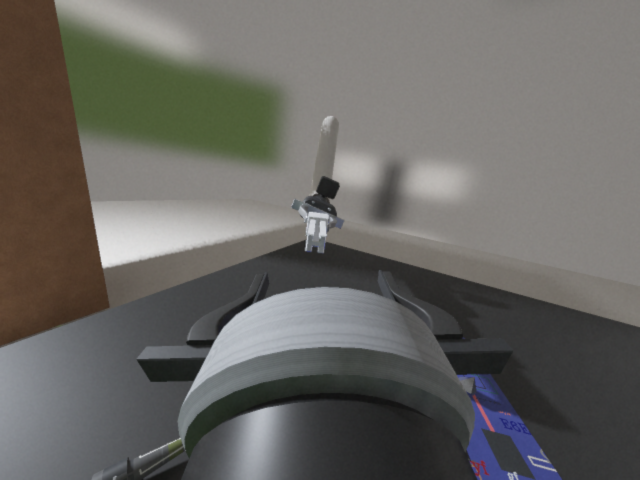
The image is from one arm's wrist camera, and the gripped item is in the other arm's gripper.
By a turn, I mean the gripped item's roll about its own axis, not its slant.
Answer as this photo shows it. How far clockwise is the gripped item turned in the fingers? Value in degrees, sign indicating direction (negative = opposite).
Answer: -15
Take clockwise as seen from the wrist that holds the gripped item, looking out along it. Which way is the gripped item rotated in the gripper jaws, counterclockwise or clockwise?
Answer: clockwise
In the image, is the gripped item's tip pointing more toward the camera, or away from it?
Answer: toward
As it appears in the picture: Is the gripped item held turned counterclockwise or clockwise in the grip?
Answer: counterclockwise
